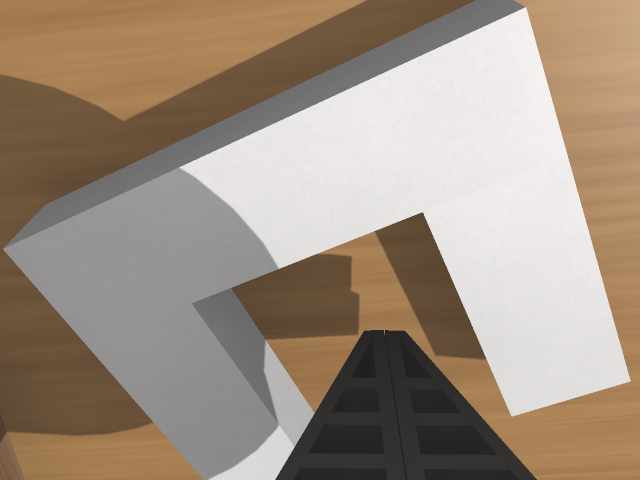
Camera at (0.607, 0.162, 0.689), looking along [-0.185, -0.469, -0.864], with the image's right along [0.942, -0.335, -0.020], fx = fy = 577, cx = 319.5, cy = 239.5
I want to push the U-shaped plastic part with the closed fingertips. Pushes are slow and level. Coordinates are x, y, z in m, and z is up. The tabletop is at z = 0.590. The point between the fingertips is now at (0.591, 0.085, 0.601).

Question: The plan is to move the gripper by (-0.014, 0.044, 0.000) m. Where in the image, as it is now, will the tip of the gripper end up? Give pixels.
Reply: (231, 184)

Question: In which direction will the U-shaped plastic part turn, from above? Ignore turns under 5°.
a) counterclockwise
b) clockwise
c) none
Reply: c
